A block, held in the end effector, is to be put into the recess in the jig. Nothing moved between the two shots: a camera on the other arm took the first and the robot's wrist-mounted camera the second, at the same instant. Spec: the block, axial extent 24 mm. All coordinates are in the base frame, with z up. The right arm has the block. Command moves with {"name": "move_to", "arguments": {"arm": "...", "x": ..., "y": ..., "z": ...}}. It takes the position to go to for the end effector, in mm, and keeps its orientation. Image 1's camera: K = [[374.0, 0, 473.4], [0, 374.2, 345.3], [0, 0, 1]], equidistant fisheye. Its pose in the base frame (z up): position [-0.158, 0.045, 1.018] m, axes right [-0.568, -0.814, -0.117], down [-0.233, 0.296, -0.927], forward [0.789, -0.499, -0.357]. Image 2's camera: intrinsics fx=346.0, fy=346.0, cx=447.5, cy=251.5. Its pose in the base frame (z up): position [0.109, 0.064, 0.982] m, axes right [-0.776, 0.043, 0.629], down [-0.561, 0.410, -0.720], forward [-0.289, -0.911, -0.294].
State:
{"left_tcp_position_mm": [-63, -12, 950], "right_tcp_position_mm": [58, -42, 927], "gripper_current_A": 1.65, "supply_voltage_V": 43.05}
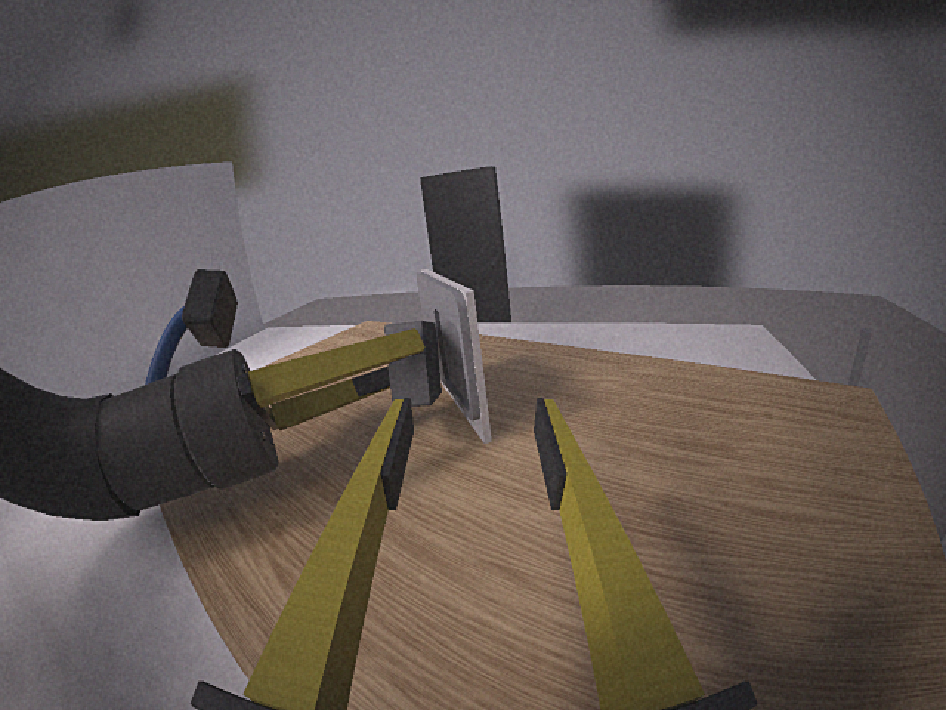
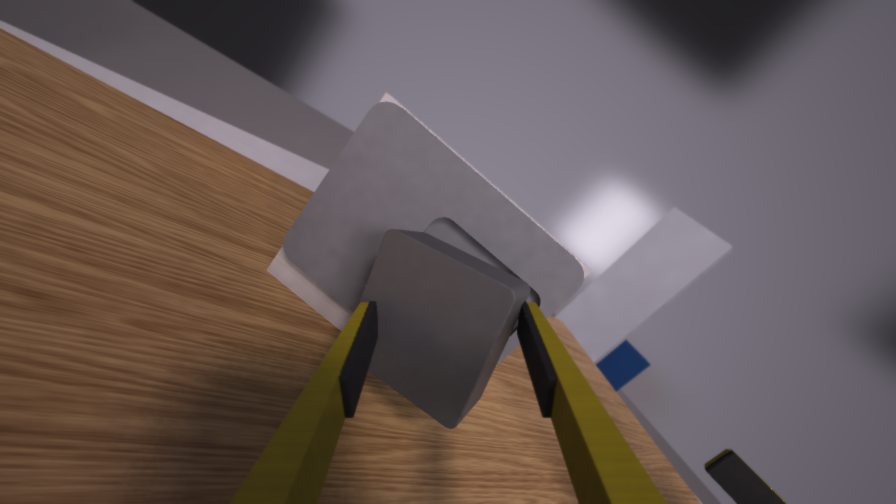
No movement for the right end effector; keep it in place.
{"name": "move_to", "arguments": {"arm": "right", "x": 58, "y": -42, "z": 927}}
